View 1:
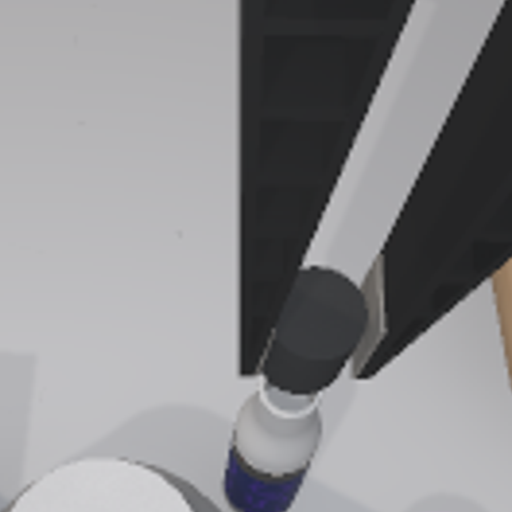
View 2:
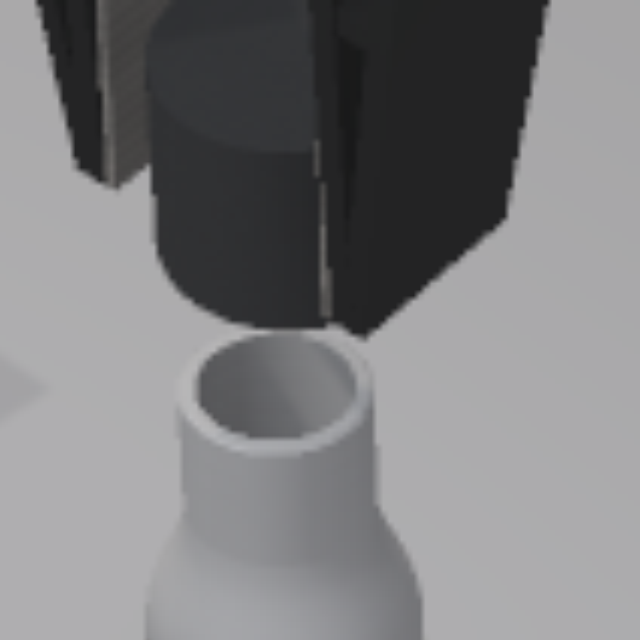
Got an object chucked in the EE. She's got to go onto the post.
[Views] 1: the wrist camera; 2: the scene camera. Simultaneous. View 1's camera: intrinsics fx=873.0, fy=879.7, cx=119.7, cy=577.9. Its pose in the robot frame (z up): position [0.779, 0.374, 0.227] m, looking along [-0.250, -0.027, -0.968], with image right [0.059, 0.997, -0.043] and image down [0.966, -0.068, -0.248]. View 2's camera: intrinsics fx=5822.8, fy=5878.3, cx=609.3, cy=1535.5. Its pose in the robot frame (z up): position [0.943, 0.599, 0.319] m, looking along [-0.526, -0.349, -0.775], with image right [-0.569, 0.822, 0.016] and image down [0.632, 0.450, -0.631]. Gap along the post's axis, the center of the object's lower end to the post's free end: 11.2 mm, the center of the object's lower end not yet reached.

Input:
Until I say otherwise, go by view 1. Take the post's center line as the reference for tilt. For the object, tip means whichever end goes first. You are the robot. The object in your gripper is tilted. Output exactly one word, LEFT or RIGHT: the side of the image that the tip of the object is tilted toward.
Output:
LEFT
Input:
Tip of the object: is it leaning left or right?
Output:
Left.
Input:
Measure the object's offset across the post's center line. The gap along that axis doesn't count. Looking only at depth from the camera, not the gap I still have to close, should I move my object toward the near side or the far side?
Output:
Toward the near side.
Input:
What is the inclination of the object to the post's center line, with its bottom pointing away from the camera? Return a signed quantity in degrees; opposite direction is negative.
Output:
2
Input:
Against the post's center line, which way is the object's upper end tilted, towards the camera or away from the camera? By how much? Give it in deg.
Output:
towards, 2°
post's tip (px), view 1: [291, 387]
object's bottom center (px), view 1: [299, 352]
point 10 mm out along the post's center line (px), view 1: [298, 364]
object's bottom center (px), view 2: [289, 239]
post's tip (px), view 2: [276, 386]
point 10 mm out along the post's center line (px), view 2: [271, 268]
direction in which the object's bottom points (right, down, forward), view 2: [-0.02, 0.57, 0.82]
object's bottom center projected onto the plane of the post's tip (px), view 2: [294, 372]
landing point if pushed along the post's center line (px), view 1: [291, 379]
